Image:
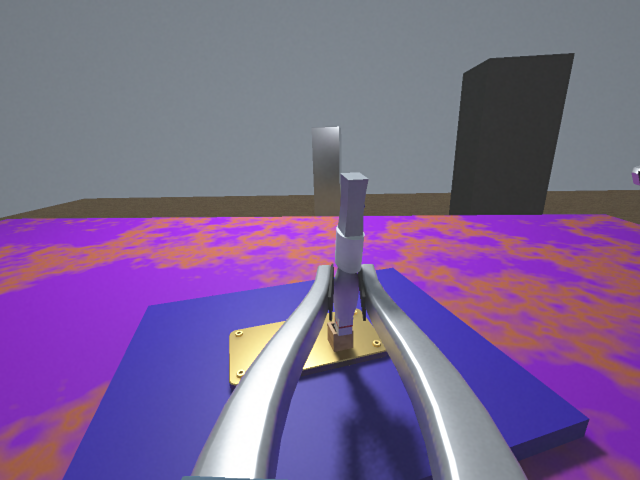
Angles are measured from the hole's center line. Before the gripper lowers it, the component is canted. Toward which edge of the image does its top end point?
Right
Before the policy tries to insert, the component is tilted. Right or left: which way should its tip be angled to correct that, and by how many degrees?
Right, 3.6 degrees
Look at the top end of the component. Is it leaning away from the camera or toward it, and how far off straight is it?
Toward the camera, 8.1 degrees
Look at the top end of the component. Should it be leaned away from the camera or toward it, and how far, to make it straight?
Away from the camera, 8.1 degrees
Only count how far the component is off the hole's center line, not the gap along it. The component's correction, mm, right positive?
-1.5 mm
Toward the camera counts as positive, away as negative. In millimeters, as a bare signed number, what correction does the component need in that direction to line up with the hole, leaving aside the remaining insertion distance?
-4.1
